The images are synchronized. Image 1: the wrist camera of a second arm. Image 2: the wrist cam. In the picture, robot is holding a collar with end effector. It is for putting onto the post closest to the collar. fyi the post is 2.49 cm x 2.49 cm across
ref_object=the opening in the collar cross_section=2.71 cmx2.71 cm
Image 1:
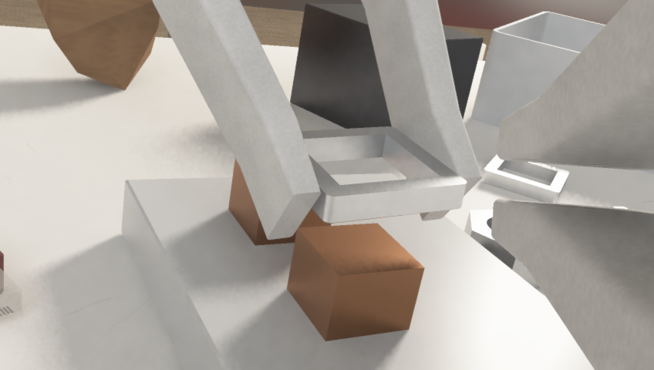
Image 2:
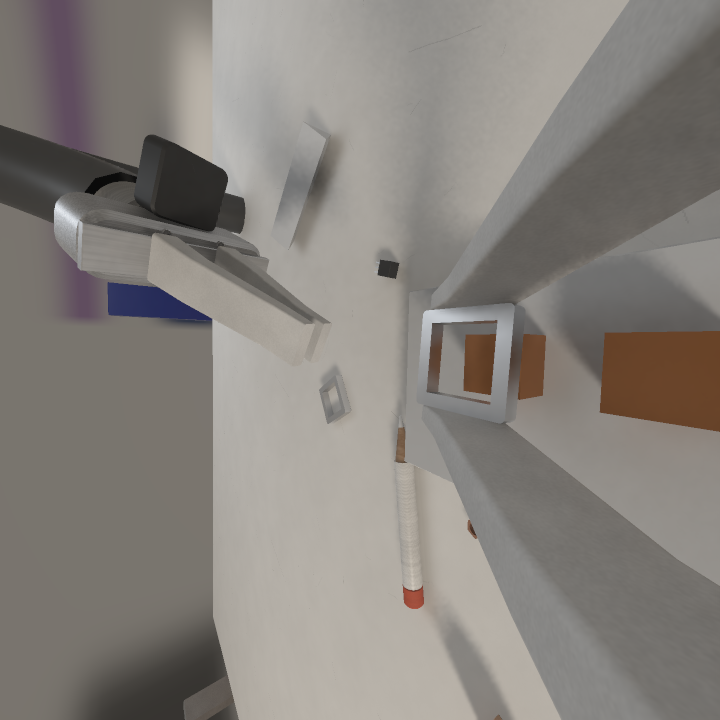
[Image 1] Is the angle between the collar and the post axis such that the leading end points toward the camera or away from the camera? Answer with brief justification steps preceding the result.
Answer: Leading end at (361, 182)
10 mm back along its center line: (366, 145)
If it were straight, that would be at (368, 145)
The difference has a component of 0.6 px toward the camera
At about 1.31 px/mm, that's 0.6 / 1.31 = 0.5 mm
Its rear end leans asin(0.5 / 10) = 3° that way, so its leading end points away from the camera
Final answer: away
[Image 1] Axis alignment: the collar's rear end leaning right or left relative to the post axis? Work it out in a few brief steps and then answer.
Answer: Leading end at (361, 182)
10 mm back along its center line: (366, 145)
If it were straight, that would be at (368, 145)
The difference has a component of 1.9 px left
At about 4.06 px/mm, that's 1.9 / 4.06 = 0.5 mm
Its rear end leans asin(0.5 / 10) = 3° that way, so its leading end points right
Final answer: left
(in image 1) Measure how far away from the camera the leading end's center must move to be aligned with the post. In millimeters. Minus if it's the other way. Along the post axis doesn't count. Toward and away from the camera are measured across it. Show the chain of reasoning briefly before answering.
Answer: Image 1: leading end at (361, 182), post at (359, 247)
Image 2: leading end at (470, 360), post at (490, 364)
Let g be the gap along the axis, d the offset away from image 1's camera, and s the offset to the right in image 1
s ≈ -3.0 mm
In image 1 it looks 16.1 mm out along the axis: 0.89 g + 0.45 d = 16.1
In image 2 it looks 6.9 mm out along the axis: 0.52 g - 0.66 d + 0.54 s = 6.9
Solving: g = 17.6 mm, d = 1.0 mm
Final answer: -1.0
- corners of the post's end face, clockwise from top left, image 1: (297, 227), (377, 223), (424, 267), (338, 275)
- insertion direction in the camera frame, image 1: [-0.17, 0.91, 0.38]
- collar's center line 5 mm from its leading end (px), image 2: (461, 360)
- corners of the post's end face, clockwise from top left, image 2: (465, 334), (523, 333), (519, 399), (463, 390)
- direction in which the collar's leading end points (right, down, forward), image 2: [0.82, 0.05, 0.58]
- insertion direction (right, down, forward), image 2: [0.81, -0.02, 0.58]
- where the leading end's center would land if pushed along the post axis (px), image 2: (496, 360)
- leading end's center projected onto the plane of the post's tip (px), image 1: (348, 243)
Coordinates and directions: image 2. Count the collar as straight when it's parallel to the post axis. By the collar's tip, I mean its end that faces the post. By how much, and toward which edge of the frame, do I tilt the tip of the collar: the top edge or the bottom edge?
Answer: 4° toward the top edge
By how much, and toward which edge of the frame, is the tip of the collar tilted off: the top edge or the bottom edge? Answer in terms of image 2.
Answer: 4° toward the bottom edge
